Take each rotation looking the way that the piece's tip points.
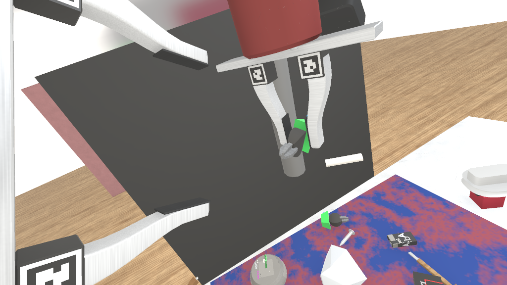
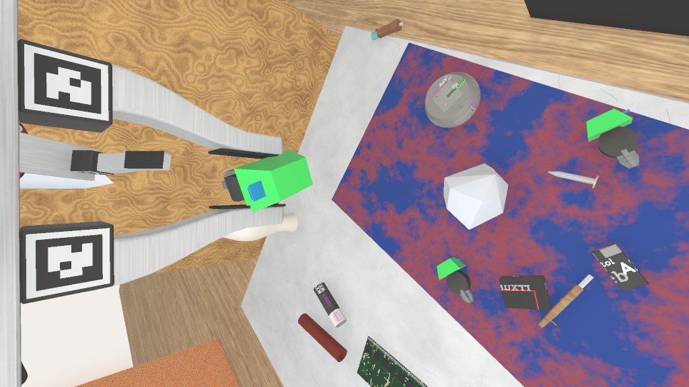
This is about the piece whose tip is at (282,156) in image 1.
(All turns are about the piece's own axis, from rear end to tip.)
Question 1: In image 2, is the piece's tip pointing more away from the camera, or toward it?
Away
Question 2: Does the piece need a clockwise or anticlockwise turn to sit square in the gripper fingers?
Clockwise
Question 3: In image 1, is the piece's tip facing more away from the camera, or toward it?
Toward
